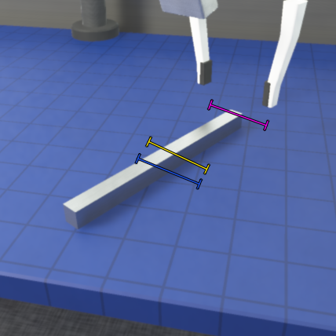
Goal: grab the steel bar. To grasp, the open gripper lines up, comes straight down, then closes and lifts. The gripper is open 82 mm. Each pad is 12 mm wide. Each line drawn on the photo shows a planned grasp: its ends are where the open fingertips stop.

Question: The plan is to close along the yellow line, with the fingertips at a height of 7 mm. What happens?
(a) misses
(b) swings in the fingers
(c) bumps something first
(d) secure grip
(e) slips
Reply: d
